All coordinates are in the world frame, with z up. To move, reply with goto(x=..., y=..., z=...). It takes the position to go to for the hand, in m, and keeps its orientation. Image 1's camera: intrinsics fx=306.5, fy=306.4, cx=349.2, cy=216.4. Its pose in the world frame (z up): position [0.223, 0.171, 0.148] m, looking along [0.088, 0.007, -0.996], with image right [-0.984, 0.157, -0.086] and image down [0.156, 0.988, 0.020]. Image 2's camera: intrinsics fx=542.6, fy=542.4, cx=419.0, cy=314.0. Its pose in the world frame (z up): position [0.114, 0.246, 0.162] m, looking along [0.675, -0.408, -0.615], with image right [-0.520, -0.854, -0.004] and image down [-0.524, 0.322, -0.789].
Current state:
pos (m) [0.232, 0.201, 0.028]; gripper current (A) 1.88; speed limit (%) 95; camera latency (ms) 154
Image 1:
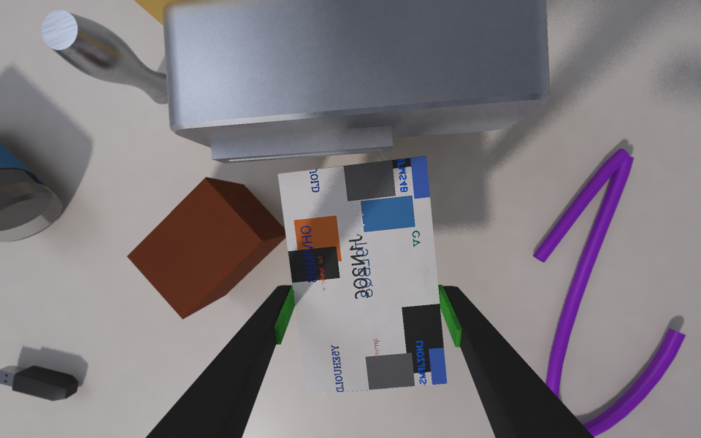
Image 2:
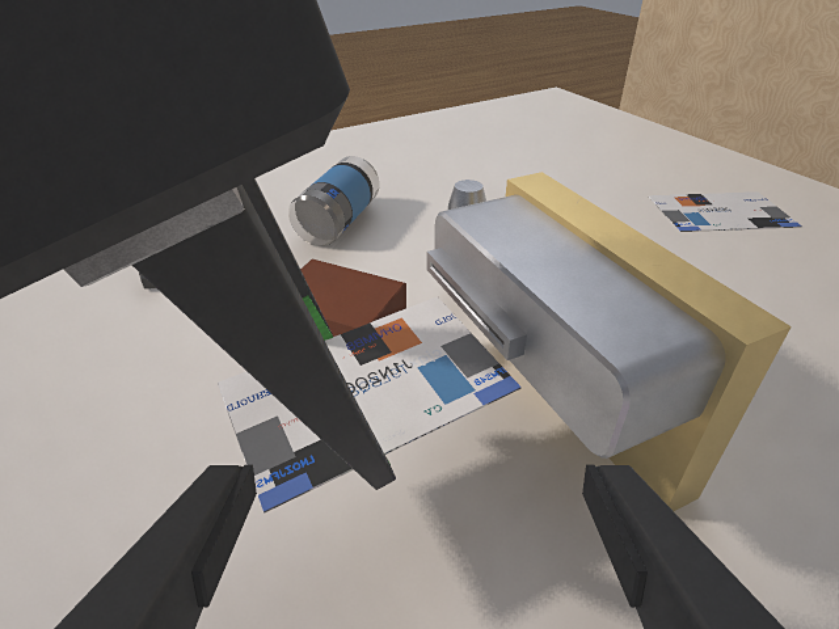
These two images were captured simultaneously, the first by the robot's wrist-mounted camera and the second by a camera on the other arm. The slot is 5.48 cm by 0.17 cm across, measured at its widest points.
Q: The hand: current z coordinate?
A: 0.028
